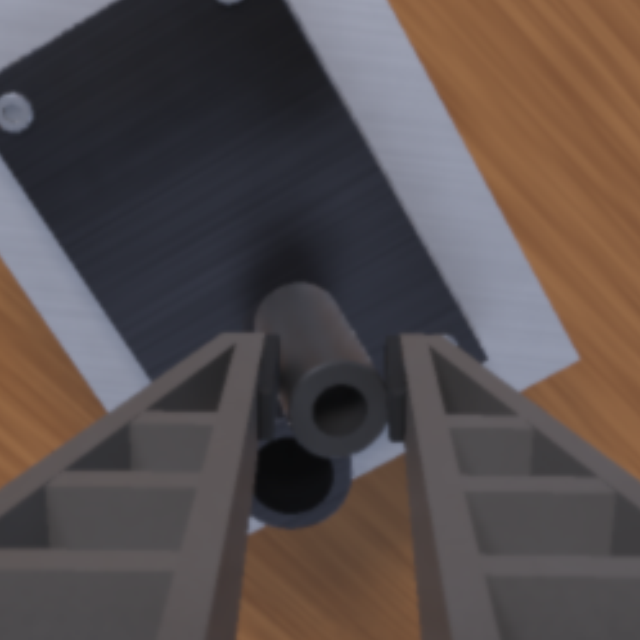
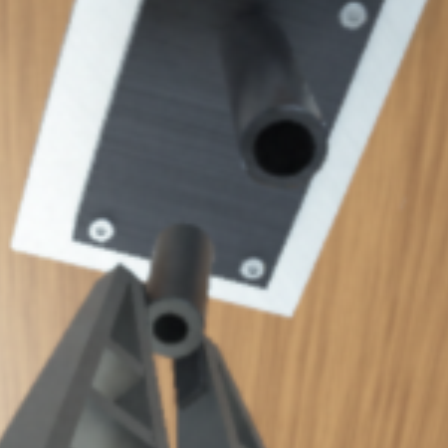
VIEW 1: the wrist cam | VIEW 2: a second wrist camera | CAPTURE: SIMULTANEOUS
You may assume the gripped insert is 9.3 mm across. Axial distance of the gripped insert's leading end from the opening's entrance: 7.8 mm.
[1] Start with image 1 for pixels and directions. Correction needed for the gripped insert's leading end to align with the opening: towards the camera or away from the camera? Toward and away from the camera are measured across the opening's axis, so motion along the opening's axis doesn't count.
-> away
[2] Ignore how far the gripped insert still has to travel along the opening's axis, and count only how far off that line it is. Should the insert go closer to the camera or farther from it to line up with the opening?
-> Farther
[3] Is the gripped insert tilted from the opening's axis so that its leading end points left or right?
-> left
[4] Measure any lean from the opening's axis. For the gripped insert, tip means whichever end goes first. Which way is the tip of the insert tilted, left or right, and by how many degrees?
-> Left, 8 degrees
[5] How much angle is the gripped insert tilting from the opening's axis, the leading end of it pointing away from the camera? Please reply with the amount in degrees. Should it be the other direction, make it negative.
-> +1
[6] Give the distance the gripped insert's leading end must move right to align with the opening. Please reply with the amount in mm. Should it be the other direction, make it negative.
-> -1.1
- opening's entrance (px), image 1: (291, 475)
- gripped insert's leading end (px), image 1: (298, 325)
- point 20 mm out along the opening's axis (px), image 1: (292, 558)
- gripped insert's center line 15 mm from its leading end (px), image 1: (321, 372)
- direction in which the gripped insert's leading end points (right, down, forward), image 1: [-0.17, -0.34, 0.92]
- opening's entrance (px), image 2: (284, 148)
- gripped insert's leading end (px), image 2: (183, 250)
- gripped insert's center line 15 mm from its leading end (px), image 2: (176, 294)
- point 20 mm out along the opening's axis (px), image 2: (301, 207)
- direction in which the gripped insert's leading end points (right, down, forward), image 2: [0.07, -0.50, 0.86]
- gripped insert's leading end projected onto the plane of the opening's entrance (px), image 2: (182, 226)
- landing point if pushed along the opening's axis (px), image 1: (297, 302)
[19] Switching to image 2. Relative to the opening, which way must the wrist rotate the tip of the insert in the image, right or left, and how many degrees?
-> Left, 5 degrees
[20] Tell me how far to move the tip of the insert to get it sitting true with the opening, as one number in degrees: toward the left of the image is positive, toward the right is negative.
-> 5°
